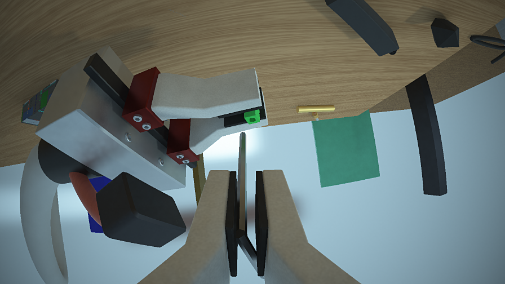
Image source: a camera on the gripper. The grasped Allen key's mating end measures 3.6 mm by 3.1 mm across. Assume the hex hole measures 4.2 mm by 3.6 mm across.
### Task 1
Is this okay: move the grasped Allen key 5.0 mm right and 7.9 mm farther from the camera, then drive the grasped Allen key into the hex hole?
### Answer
No. That move goes the wrong way. Swing the grasped Allen key's back end 34.7° farther from the camera, pivoting on its tip. Twist it 3.3° counterclockwise, as seen from its back end. Shift the grasped Allen key 5.0 mm right and 7.9 mm closer to the camera. Then push it straight in.
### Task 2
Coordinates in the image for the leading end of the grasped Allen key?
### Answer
(243, 134)
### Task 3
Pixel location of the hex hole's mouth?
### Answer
(252, 119)
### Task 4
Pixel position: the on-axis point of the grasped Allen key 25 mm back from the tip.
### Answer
(242, 157)
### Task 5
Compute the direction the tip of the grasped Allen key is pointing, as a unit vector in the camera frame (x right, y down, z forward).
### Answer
[-0.03, -0.45, 0.89]
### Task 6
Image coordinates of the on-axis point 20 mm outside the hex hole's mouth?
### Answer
(252, 154)
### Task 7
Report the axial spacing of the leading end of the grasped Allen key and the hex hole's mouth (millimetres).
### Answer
4.2
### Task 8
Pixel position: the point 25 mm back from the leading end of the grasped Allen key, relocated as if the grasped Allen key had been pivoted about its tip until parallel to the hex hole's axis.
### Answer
(243, 177)
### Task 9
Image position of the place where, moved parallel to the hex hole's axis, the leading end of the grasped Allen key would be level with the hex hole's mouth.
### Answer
(243, 128)
